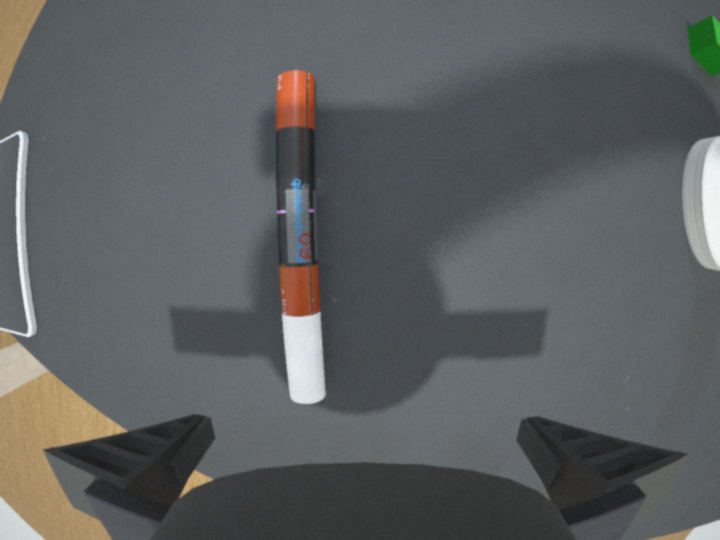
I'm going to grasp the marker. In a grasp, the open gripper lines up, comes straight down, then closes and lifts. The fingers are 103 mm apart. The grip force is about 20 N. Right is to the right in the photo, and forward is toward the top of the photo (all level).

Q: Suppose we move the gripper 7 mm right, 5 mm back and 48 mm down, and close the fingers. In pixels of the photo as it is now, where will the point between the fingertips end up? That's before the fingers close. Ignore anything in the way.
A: [382, 384]

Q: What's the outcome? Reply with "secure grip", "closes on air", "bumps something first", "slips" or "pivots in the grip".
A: secure grip

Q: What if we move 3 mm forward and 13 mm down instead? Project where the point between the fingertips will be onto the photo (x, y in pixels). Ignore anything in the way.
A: [366, 412]

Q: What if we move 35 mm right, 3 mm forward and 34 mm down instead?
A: [450, 381]
